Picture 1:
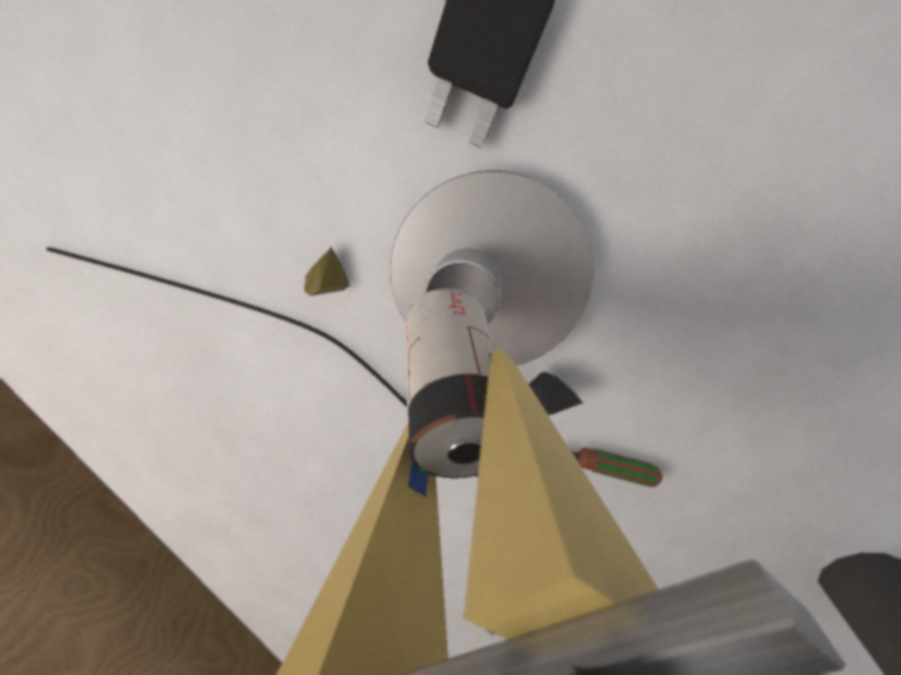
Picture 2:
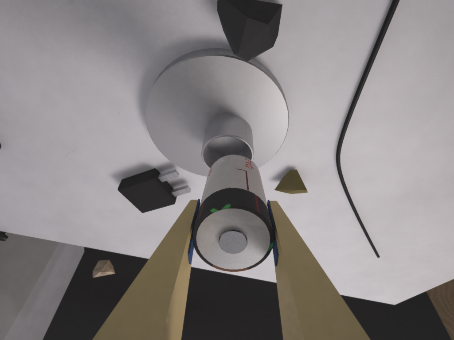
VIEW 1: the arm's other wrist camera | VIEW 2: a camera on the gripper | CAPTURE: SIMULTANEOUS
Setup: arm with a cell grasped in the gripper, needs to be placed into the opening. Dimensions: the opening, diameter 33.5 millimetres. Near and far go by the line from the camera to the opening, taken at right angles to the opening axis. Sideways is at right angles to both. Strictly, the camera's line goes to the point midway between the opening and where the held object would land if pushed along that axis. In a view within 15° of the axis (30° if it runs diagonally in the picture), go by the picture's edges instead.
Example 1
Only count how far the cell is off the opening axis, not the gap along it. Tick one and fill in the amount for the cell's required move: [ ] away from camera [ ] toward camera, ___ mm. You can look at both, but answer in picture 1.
Toward camera, 4.1 mm
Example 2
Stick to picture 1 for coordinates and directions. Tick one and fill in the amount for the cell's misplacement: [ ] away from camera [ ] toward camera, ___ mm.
Away from camera, 4.1 mm
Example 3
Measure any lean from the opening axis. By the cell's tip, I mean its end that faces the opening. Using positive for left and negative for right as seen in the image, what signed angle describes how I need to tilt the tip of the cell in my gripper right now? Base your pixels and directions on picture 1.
-19.6°
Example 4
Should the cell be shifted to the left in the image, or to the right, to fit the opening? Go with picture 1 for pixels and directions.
It should be shifted to the right.
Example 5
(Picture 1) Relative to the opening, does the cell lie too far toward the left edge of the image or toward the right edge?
It lies too far toward the left edge.
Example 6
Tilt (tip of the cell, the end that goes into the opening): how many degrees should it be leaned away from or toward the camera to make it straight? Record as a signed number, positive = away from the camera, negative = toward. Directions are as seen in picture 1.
9.0°
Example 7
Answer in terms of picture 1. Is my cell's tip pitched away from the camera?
No.
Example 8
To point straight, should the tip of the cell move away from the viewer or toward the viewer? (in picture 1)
away
